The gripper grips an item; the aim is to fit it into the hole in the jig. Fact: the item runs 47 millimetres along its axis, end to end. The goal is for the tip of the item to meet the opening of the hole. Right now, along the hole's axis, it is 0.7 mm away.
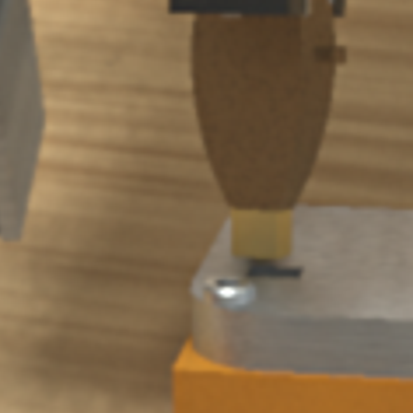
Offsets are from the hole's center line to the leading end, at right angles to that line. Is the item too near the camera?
No

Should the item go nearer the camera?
Yes

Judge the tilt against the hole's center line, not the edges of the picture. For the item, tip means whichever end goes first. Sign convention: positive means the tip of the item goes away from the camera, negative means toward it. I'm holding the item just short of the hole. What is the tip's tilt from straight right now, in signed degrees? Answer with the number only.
-9

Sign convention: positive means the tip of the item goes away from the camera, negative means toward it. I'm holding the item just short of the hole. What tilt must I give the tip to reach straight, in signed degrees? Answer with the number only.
9

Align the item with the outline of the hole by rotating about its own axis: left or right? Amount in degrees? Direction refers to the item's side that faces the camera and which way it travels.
Can't tell exactly from this view: probably between 7 deg right and 39 deg right. A closer look or another angle would help.

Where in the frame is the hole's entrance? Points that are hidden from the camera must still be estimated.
[275, 272]

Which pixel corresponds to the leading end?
[261, 256]

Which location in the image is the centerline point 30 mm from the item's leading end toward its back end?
[263, 31]

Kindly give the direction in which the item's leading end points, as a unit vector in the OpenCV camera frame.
[-0.02, 0.98, 0.20]

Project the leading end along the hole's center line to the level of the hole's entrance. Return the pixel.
[261, 260]

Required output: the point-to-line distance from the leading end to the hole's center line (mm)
5.3 mm
